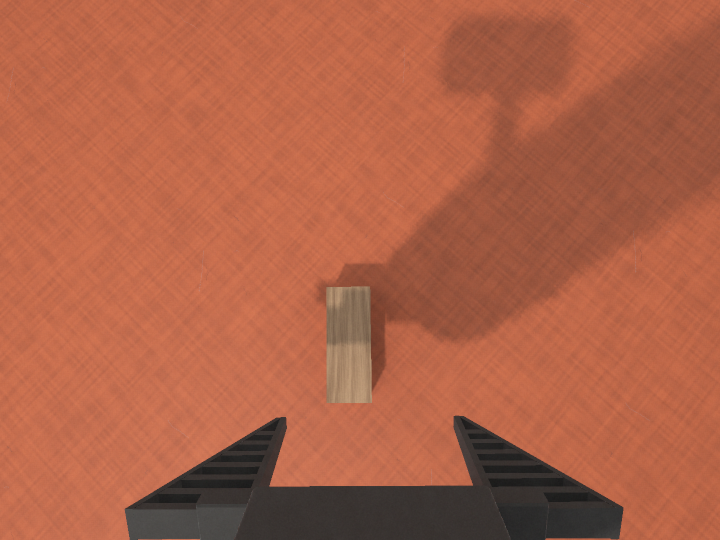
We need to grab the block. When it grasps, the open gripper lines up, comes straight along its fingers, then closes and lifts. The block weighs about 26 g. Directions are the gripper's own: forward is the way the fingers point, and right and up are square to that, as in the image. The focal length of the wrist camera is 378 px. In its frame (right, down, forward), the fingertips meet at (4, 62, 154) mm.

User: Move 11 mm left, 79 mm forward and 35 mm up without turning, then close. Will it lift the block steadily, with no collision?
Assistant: Yes.
